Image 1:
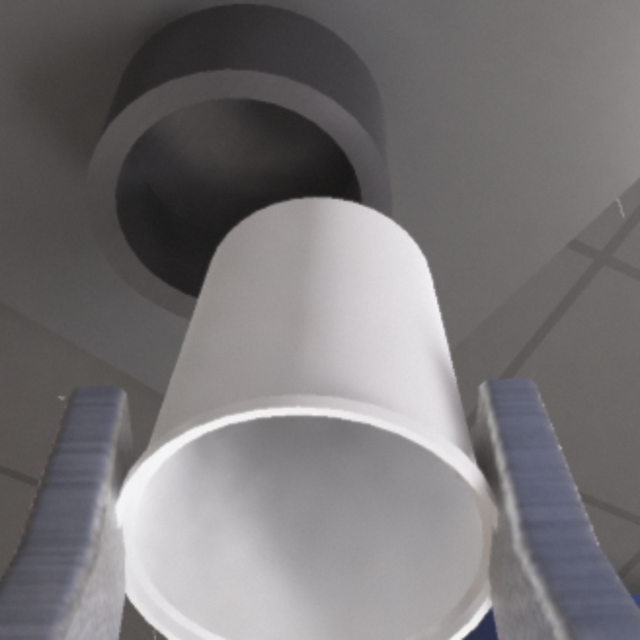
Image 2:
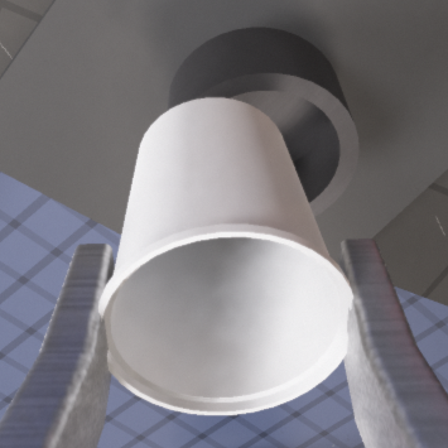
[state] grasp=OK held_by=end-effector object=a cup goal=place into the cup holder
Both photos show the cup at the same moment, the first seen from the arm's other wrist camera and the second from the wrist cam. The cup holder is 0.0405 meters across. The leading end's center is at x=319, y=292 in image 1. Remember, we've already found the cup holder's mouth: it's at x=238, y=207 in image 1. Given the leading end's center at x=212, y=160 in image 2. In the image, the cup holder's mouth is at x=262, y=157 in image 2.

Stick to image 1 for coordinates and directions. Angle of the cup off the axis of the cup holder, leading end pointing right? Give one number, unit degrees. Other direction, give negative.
1

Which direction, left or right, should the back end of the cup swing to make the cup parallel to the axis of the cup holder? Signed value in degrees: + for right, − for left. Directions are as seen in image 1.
1

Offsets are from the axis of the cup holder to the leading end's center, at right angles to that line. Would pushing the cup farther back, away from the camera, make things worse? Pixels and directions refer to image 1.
Yes
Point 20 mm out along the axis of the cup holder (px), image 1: x=229, y=281
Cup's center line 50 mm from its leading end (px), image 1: x=307, y=548
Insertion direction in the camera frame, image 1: [0.03, -0.49, 0.87]
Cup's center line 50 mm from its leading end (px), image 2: x=226, y=326
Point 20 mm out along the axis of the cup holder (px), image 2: x=270, y=207
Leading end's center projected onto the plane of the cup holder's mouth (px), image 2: x=210, y=133
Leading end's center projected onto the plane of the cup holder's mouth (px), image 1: x=319, y=249

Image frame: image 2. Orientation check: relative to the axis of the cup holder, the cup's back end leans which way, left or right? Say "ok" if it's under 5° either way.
ok
